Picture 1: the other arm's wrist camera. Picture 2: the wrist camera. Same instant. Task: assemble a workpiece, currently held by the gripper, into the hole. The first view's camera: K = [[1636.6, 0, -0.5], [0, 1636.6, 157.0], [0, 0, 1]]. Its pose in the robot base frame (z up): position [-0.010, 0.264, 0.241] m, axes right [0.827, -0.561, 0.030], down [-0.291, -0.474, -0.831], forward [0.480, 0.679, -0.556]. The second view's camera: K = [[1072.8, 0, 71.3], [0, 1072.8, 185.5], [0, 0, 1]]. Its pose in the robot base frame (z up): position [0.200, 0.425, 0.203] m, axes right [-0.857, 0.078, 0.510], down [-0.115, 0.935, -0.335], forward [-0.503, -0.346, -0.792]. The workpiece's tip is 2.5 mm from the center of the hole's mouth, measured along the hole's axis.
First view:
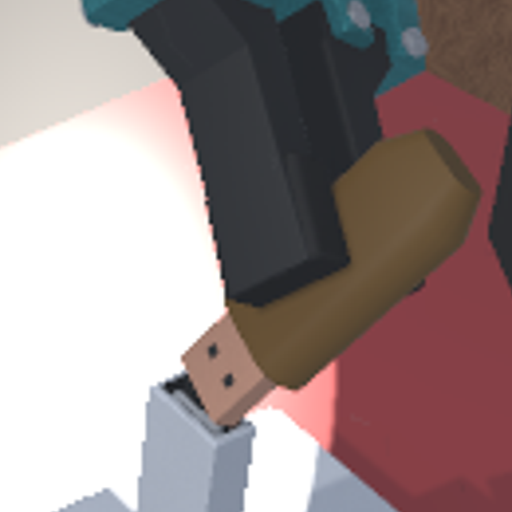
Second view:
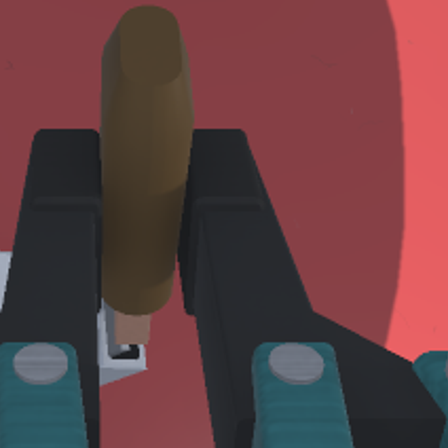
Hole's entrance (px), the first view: [202, 404]
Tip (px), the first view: [205, 392]
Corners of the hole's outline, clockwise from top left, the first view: [160, 385], [187, 373], [245, 423], [217, 437]
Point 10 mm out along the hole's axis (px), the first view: [209, 351]
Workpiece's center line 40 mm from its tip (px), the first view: [401, 209]
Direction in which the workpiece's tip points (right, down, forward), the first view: [-0.59, 0.67, 0.46]
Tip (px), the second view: [129, 308]
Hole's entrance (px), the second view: [120, 314]
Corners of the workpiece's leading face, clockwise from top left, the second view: [112, 272], [144, 272], [148, 345], [114, 345]
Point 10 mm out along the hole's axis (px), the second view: [161, 296]
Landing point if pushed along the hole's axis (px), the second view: [119, 312]
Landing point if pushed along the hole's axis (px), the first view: [203, 405]

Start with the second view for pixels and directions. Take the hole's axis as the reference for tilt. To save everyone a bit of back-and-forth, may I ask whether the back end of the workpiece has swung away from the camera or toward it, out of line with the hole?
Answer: Toward

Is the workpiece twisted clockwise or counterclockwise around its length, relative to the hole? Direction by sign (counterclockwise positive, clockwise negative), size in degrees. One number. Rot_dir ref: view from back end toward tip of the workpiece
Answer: -10

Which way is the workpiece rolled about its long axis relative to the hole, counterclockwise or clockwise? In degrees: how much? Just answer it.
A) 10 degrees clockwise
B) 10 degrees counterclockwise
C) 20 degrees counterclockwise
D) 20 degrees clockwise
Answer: A

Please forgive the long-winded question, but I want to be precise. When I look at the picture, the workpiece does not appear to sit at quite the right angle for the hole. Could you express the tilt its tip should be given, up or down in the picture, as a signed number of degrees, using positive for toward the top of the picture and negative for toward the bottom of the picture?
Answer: +29°

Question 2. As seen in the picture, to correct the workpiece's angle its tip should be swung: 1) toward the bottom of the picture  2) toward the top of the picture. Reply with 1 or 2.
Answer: 2
